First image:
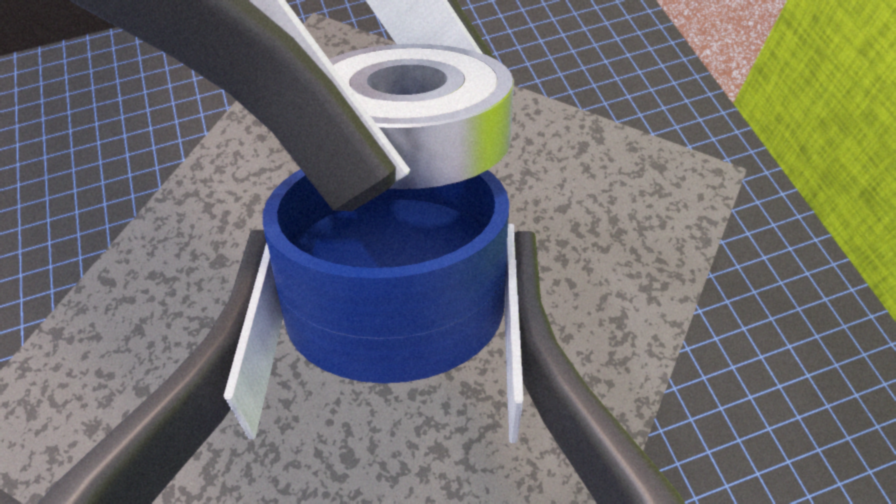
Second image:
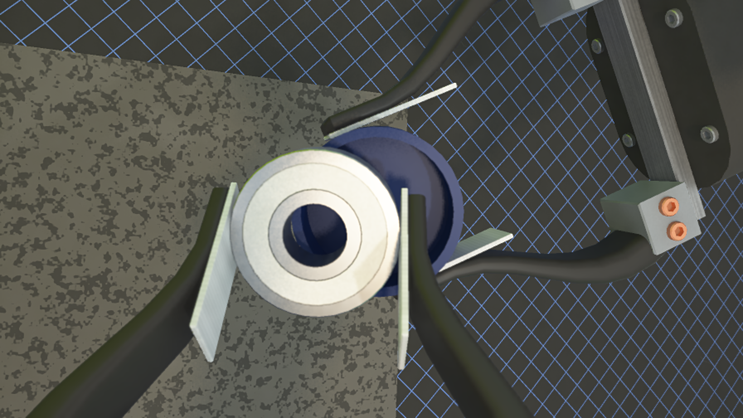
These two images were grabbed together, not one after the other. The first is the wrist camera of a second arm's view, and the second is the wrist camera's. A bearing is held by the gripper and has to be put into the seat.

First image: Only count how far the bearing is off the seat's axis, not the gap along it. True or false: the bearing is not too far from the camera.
False
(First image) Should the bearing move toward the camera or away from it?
toward
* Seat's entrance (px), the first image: (387, 202)
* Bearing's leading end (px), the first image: (410, 137)
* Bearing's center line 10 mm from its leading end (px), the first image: (407, 87)
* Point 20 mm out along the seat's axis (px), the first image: (378, 98)
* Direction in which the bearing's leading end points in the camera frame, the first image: [0.01, 0.80, 0.59]
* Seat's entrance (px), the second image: (377, 214)
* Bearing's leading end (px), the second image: (320, 225)
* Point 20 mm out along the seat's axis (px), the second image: (375, 229)
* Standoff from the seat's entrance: 6.3 mm
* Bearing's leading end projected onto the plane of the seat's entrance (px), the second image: (323, 220)
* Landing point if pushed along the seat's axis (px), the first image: (411, 166)
